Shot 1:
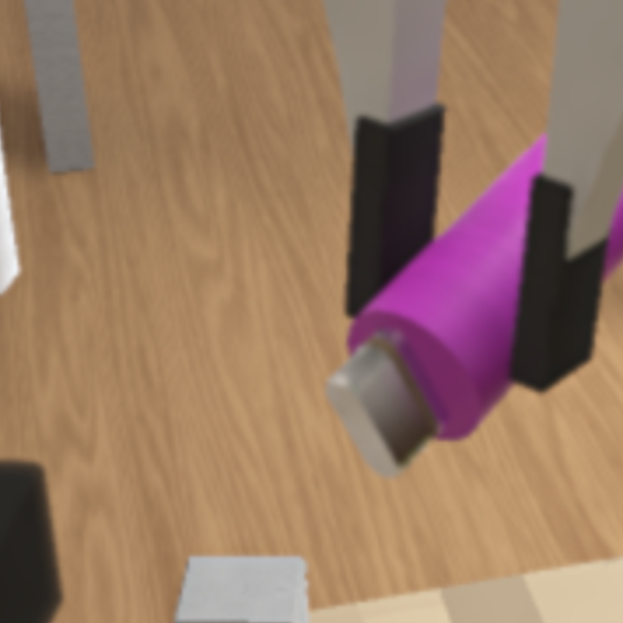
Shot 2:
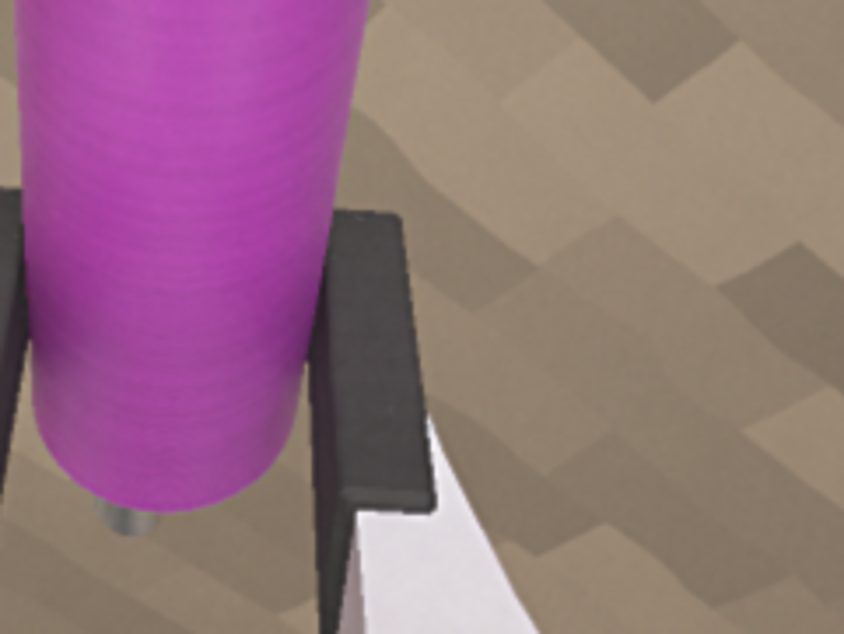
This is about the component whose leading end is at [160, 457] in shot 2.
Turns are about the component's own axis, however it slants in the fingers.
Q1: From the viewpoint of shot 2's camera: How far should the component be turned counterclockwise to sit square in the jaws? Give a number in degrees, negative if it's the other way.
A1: +25
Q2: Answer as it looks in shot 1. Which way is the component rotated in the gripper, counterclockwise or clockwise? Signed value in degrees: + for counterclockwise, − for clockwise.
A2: +25
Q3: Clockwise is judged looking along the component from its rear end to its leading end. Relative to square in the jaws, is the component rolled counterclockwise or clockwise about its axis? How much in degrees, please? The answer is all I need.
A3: 25 degrees clockwise
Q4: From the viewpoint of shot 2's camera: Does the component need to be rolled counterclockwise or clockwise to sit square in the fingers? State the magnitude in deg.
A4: 25 degrees counterclockwise
